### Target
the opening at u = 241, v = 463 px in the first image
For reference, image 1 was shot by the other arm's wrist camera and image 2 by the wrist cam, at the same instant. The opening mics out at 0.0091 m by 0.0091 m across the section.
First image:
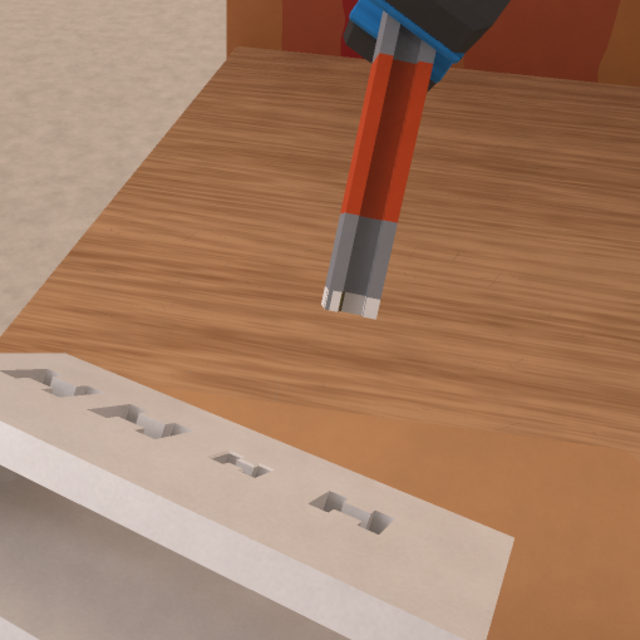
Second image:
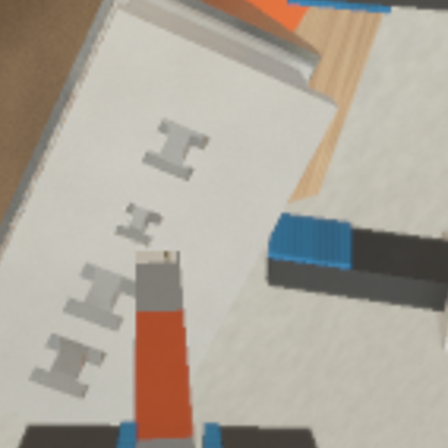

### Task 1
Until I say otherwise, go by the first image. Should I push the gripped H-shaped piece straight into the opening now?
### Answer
Not yet. Tilt the gripped H-shaped piece's tail end 6° to the right and 3° further from the camera, pivoting on its tip. Twist it 23° clockwise, as seen from its tail end. Move the gripped H-shaped piece 9.7 mm to the left and 3.7 mm further from the camera. Then guide it straight in.
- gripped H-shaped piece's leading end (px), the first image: (347, 311)
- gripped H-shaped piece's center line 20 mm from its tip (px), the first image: (373, 194)
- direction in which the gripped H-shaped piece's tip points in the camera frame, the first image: [-0.19, 0.97, 0.16]
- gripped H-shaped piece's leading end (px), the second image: (157, 269)
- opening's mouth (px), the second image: (138, 225)
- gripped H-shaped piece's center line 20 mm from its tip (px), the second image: (159, 347)
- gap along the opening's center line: 32.2 mm
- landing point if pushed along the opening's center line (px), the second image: (157, 191)
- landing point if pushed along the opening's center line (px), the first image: (290, 485)

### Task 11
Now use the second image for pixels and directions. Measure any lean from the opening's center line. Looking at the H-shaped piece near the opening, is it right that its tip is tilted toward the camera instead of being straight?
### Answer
Yes
